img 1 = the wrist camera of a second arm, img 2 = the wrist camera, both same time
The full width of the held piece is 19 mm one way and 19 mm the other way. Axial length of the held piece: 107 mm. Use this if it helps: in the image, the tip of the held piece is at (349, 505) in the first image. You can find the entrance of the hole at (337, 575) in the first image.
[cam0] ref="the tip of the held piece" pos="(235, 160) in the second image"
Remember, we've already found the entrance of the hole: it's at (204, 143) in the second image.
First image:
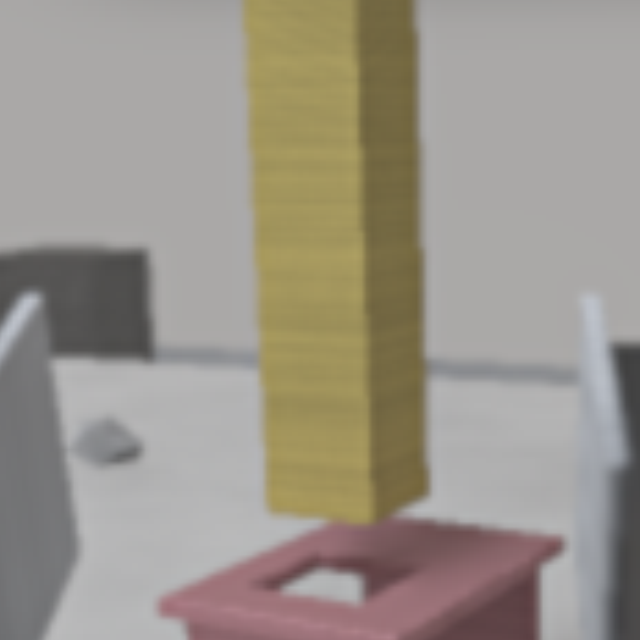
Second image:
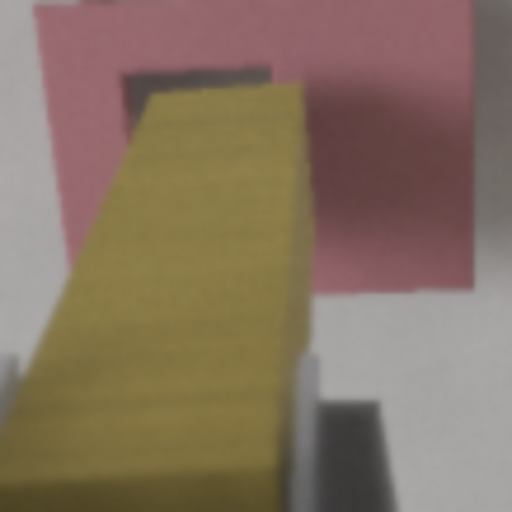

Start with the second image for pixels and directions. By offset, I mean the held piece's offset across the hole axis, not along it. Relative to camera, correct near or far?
Far

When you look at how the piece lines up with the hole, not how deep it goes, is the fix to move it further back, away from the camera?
Yes

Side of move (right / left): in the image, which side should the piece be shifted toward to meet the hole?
Left

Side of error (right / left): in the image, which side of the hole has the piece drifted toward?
Right
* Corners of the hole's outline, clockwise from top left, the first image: (250, 584), (319, 552), (421, 567), (357, 602)
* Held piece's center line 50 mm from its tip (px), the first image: (338, 189)
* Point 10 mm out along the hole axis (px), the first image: (335, 514)
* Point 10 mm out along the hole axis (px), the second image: (198, 164)
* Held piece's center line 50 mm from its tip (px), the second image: (207, 296)
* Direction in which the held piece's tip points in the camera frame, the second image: [0.00, -0.46, 0.89]
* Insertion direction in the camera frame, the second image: [0.00, -0.47, 0.88]
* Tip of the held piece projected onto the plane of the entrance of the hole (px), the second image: (239, 139)
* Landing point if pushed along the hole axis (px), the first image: (351, 567)
